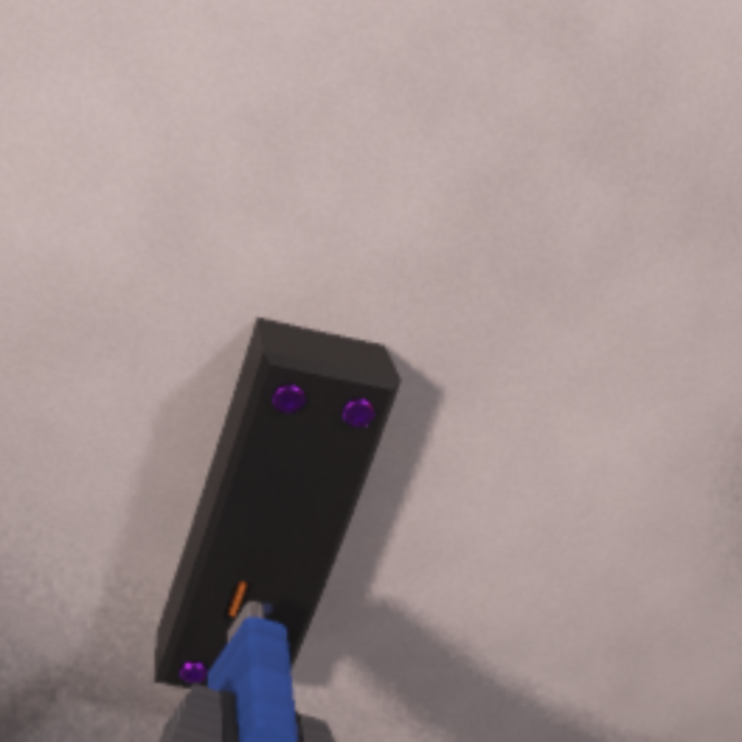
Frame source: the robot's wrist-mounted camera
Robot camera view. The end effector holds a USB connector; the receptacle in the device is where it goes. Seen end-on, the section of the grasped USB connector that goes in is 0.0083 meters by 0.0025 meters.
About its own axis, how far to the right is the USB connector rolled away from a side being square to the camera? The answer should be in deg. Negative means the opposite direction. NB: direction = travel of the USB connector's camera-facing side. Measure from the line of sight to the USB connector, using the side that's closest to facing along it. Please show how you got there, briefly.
Across its tip, its midline runs from (236, 617) to (252, 622)
Square to the camera, that would run from (235, 620) to (253, 619)
So it's rolled about 28° to the right
=> 28

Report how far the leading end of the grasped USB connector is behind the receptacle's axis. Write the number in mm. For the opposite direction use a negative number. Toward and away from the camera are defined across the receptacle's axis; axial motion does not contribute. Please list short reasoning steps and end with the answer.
Tip at (244, 620), receptacle at (238, 602)
Gap along the axis ≈ 6.9 mm
Pushed straight in, it lands at (242, 593)
Its miss has a component of 8.9 px toward the viewer
Scale that way ≈ 5.05 px/mm
Offset = 8.9 / 5.05 = 1.8 mm
=> -1.8
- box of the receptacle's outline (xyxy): [223, 581, 252, 624]
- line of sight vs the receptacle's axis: 37°
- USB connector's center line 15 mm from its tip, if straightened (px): (250, 684)
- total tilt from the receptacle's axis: 3°
